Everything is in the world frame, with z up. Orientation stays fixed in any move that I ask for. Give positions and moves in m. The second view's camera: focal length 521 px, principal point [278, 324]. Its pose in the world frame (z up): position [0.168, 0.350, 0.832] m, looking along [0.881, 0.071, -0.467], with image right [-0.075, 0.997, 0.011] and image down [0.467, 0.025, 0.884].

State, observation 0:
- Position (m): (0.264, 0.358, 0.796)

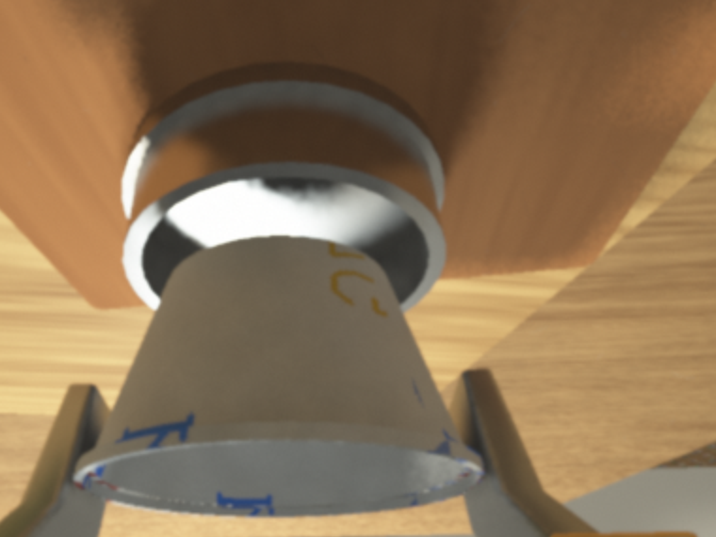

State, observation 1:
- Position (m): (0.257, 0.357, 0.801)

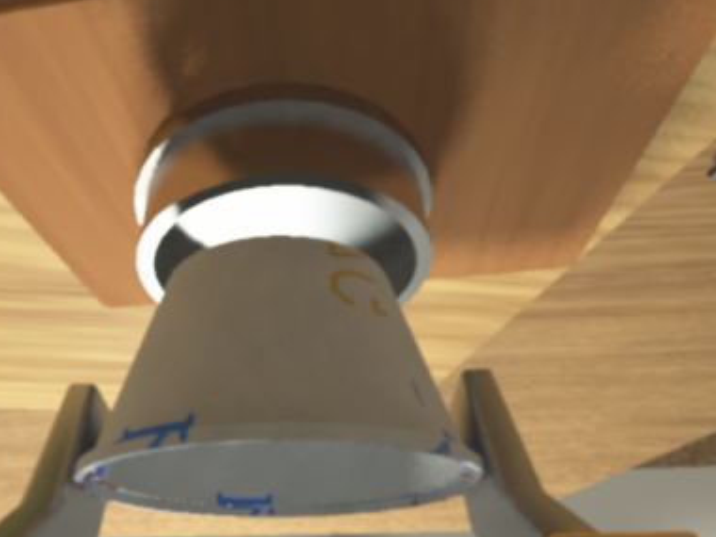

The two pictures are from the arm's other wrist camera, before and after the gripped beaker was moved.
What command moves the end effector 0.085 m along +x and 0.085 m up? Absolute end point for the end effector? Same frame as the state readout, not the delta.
(0.342, 0.357, 0.886)
